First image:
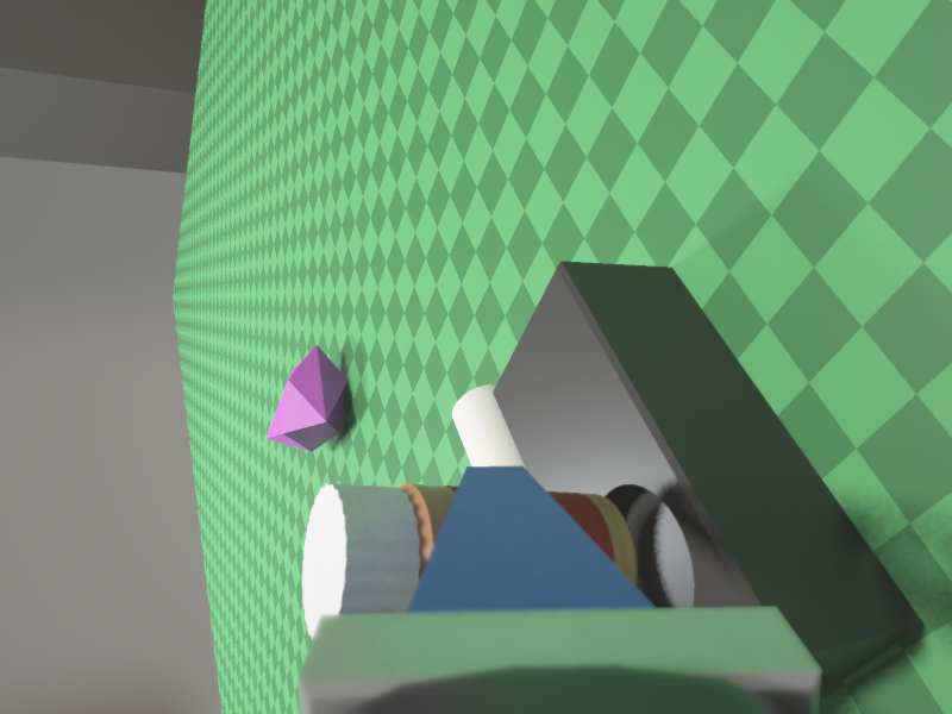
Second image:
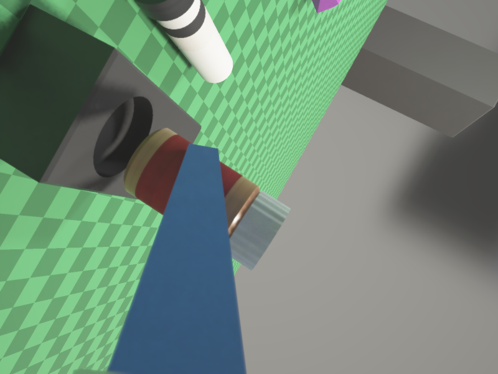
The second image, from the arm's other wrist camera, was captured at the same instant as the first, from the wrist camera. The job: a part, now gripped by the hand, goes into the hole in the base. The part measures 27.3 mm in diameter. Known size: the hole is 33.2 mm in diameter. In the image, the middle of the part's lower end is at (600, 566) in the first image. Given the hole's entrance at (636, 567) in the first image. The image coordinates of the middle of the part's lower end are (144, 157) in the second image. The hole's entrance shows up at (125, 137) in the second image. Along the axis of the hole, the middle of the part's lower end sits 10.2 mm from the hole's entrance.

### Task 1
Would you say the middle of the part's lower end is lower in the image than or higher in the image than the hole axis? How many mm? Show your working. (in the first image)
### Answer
Leading end at (600, 566), hole at (636, 567)
Gap along the axis ≈ 10.2 mm
Pushed straight in, it lands at (643, 559)
Its miss has a component of 6.7 px toward the top of the picture
Scale that way ≈ 5.21 px/mm
Offset = 6.7 / 5.21 = 1.3 mm
So: 1.3 mm higher
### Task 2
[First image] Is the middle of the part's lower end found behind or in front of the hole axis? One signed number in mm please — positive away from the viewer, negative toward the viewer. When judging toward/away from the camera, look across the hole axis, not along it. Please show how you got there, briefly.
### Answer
The first image: leading end at (600, 566), hole at (636, 567)
The second image: leading end at (144, 157), hole at (125, 137)
Let g be the gap along the axis, d the offset away from the first image's camera, and s the offset downward in the first image
s ≈ -1.3 mm
In the first image it looks 6.7 mm out along the axis: 0.8 g + 0.6 d = 6.7
In the second image it looks 2.8 mm across the axis (down is positive): -0.92 d - 0.4 s = 2.8
Solving: g = 10.2 mm, d = -2.5 mm
So: -2.5
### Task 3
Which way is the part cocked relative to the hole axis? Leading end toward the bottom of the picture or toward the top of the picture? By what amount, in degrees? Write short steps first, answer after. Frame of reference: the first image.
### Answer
Leading end at (600, 566)
50 mm back along its center line: (350, 563)
If it were straight, that would be at (351, 604)
The difference has a component of 40.3 px toward the top of the picture
At about 6.23 px/mm, that's 40.3 / 6.23 = 6.5 mm
Its tail end leans asin(6.5 / 50) = 7° that way, so its leading end points toward the bottom of the picture
So: 7° down
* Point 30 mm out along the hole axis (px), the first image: (506, 587)
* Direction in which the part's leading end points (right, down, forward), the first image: [0.90, 0.12, 0.42]
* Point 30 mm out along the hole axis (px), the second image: (193, 176)
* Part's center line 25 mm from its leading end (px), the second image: (201, 194)
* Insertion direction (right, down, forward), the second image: [-0.86, -0.47, 0.18]
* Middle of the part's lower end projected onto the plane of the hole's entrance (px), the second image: (121, 144)
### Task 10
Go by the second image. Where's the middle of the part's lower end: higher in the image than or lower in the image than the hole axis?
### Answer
Lower
